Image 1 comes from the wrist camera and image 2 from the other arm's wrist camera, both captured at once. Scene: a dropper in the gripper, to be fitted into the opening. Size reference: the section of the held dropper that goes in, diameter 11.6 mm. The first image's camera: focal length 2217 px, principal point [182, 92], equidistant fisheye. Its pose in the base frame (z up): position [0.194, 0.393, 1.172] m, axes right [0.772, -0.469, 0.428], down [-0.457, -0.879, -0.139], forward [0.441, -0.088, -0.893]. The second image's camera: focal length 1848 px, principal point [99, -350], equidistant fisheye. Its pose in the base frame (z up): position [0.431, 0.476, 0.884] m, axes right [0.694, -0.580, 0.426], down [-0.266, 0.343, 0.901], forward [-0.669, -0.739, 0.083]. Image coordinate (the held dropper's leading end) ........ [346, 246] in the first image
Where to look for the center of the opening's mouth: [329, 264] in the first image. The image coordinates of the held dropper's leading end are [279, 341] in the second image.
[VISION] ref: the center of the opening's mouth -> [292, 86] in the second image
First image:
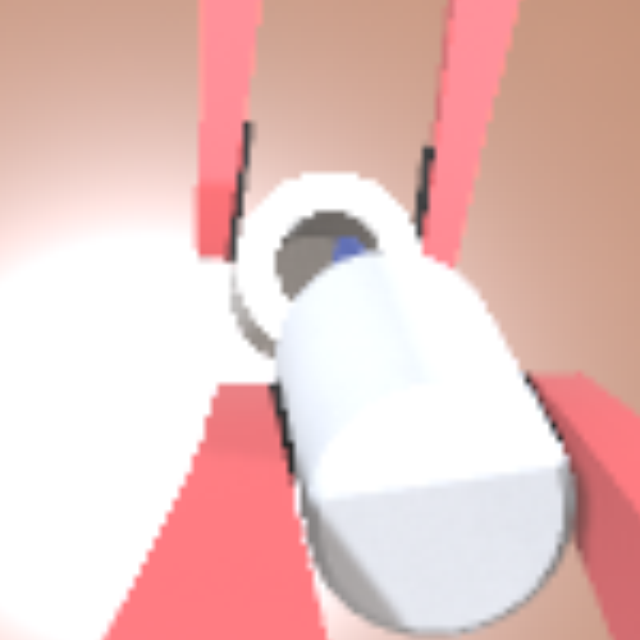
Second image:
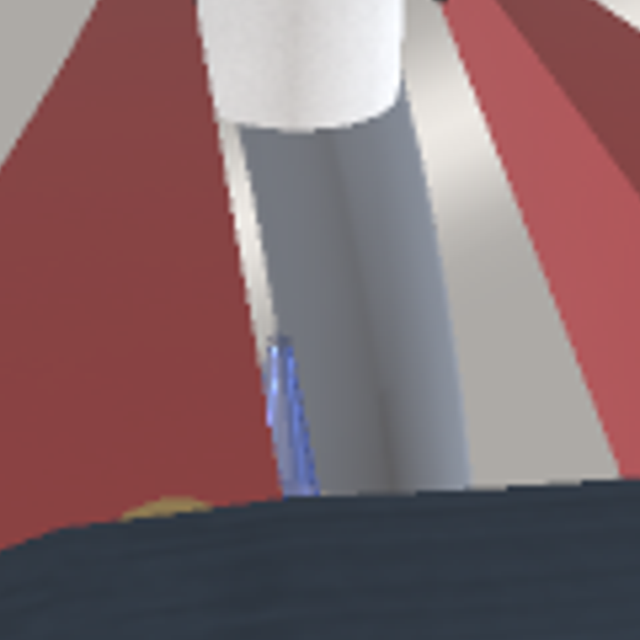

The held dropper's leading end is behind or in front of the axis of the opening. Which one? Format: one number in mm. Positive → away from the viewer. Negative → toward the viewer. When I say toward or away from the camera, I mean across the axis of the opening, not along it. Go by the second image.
0

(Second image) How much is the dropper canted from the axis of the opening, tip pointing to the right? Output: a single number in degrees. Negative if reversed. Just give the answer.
-1.6

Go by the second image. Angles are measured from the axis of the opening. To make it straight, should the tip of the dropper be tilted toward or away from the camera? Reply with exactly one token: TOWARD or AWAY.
AWAY

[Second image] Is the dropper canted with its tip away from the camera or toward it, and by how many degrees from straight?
Tip toward the camera, 18.6°
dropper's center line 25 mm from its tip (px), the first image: [370, 314]
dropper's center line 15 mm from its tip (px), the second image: [279, 425]
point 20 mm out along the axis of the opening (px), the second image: [285, 259]
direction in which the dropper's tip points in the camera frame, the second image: [-0.06, -0.88, -0.47]
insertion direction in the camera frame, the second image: [0.00, -0.99, -0.17]
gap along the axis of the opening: 30 mm
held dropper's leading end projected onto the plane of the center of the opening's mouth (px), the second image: [290, 85]
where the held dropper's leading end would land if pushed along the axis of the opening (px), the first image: [328, 265]
